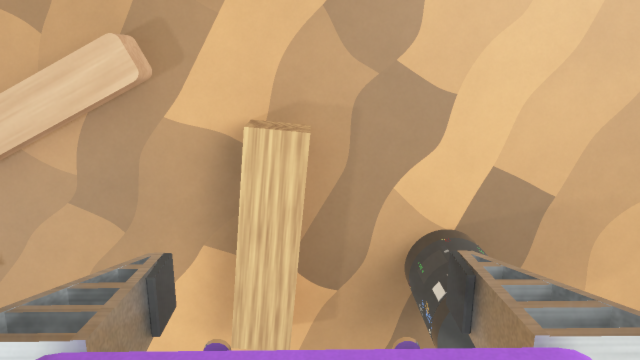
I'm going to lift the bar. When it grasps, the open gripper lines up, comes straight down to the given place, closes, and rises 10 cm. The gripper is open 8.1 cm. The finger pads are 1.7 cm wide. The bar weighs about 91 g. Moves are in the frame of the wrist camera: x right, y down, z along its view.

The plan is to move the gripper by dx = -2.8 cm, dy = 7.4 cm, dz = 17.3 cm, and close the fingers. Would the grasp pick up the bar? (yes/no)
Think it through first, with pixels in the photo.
Open fingertips: [213, 335] and [335, 334]
Their height above the table: 0.8 cm
Way in: clear.
The fingers overlap it by 2.3 cm from their tips.
Width at the pads: 3.5 cm
Once gripped, the pads press on it head-on.
Weight: about 91 g
Center of mass: [270, 237], 6.8 cm horizontally from the middle of where it's gripped
The pads can hold that.
Answer: yes
